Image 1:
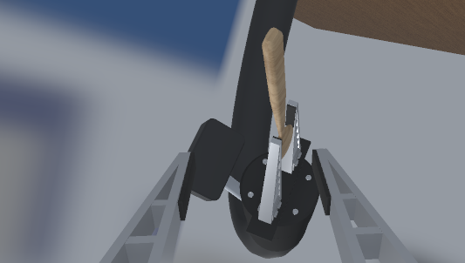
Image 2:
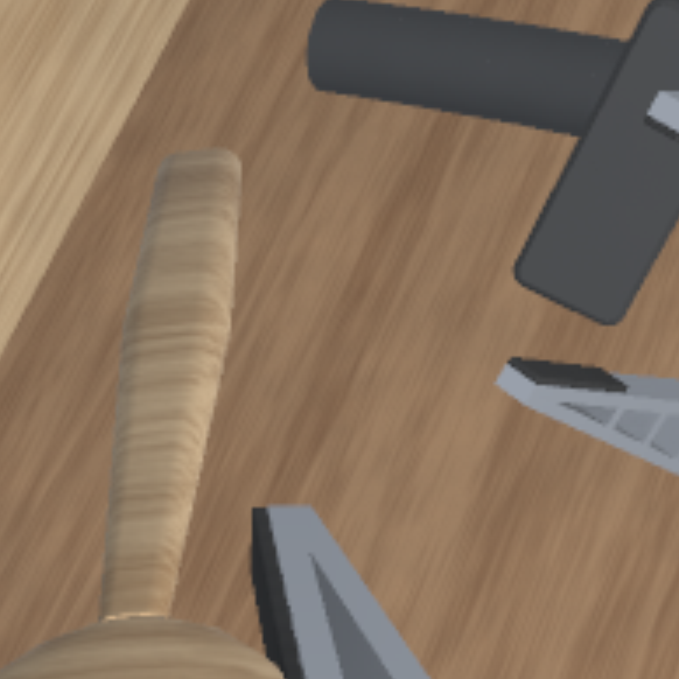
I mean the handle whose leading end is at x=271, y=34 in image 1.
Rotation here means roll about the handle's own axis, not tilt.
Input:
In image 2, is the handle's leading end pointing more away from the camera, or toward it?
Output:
away

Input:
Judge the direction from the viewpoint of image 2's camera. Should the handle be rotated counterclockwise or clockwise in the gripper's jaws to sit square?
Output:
clockwise
